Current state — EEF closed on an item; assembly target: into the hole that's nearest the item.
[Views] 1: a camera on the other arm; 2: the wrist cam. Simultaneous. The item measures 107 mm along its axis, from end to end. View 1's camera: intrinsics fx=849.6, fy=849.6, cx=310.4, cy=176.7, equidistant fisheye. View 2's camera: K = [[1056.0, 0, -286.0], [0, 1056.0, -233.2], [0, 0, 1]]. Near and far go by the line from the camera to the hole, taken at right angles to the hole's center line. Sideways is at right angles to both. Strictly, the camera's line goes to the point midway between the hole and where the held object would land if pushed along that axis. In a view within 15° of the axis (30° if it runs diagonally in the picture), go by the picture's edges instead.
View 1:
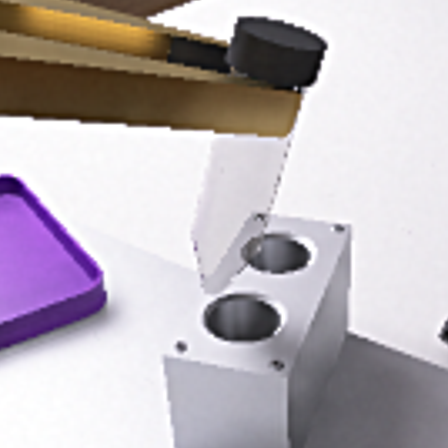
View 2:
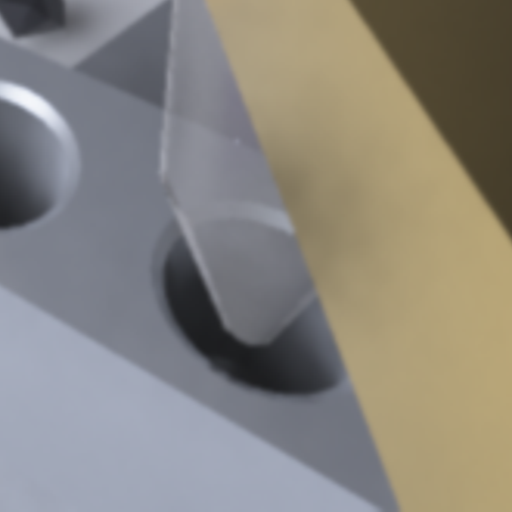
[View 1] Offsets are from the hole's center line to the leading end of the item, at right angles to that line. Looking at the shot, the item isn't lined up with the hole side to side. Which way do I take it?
Right
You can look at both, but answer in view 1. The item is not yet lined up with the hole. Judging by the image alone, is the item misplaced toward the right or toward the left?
Toward the left
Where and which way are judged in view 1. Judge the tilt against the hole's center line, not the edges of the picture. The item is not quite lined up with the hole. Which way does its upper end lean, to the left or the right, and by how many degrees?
To the right, 16°
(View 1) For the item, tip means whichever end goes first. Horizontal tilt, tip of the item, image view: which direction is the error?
Left
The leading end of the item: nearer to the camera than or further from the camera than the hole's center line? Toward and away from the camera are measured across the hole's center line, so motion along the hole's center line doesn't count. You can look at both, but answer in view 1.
further
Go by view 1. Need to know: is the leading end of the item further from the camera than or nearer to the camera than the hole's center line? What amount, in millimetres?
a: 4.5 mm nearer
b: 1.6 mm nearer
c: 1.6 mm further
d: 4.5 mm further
d
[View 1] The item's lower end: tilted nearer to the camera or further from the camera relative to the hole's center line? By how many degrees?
2 degrees nearer
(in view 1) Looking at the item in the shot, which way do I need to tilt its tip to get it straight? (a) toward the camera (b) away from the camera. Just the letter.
b
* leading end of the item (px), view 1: (212, 291)
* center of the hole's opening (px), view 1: (243, 316)
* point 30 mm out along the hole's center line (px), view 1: (240, 252)
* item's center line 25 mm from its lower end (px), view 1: (226, 237)
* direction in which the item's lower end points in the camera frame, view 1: [-0.27, 0.88, 0.39]
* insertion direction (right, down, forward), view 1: [0.00, 0.88, 0.47]
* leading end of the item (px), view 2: (248, 325)
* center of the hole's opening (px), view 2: (262, 293)
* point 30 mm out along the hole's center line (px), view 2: (296, 180)
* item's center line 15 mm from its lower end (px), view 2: (258, 244)
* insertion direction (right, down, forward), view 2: [0.12, 0.82, 0.55]
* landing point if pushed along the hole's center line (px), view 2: (238, 359)
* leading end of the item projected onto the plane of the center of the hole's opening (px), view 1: (213, 311)
